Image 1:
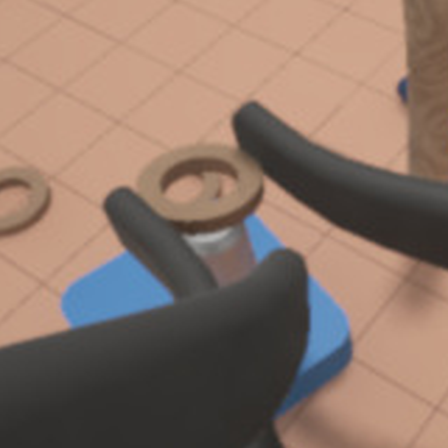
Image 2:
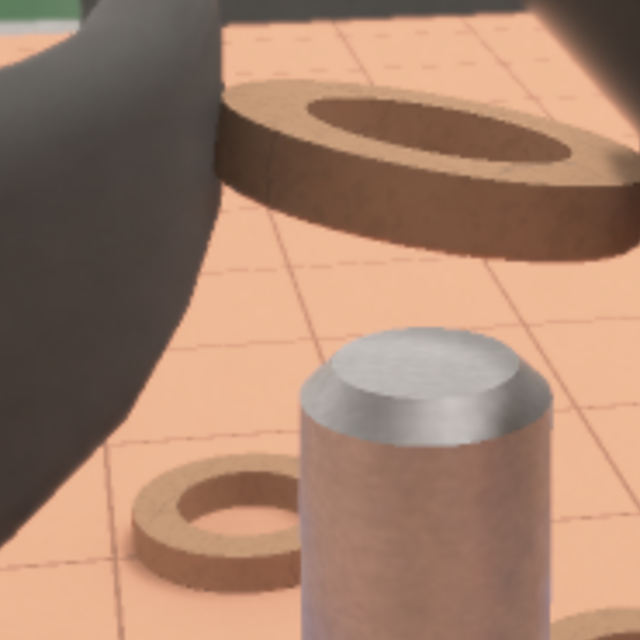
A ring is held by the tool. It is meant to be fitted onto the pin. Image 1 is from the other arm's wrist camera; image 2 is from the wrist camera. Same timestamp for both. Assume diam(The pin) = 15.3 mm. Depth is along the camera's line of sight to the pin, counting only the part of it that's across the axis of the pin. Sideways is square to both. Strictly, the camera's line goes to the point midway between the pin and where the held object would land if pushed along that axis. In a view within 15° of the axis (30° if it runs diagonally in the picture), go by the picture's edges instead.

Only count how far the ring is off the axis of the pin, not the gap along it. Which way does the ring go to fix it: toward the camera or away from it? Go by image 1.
Away from the camera, 1.9 mm.
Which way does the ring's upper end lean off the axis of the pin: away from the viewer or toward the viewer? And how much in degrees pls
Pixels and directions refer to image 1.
9° away
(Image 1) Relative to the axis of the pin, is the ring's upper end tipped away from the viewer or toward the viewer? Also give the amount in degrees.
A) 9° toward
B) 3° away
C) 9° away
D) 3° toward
C
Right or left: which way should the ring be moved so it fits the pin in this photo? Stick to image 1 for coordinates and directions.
left
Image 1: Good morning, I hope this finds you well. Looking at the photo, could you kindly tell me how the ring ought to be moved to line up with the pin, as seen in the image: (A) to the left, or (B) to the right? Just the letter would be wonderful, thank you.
A
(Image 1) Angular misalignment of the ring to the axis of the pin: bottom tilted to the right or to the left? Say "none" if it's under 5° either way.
left
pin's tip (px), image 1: (207, 221)
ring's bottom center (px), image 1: (202, 195)
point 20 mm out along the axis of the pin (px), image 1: (185, 161)
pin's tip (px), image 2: (425, 361)
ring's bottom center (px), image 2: (426, 201)
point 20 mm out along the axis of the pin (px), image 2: (425, 38)
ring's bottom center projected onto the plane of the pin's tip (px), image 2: (426, 374)
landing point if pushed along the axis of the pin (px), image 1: (213, 226)
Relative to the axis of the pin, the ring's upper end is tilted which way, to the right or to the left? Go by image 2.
right
